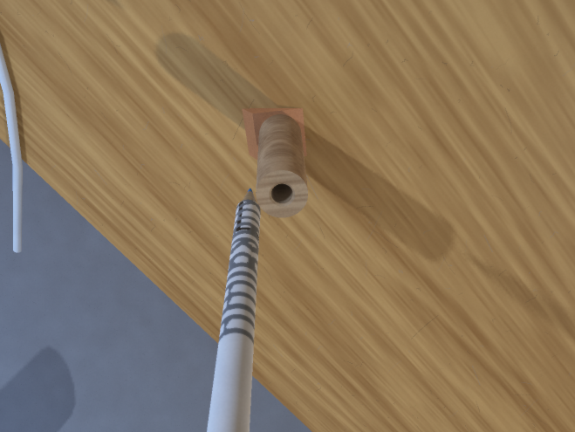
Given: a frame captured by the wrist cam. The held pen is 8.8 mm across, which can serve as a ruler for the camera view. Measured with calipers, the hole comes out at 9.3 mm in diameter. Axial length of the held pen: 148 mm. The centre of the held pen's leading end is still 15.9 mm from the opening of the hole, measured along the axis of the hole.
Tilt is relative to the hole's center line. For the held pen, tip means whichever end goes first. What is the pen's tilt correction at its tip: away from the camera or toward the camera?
The tip needs 1.7° toward the camera.
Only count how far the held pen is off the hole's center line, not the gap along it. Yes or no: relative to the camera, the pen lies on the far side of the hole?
No
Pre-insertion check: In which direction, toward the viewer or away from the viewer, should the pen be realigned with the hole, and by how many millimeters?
Away from the viewer, 10 mm
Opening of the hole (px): (282, 194)
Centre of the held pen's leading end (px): (250, 189)
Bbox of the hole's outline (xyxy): [271, 184, 292, 204]
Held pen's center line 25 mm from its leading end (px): (247, 219)
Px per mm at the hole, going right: 2.3
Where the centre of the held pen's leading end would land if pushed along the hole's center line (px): (251, 172)
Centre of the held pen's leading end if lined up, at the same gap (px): (282, 212)
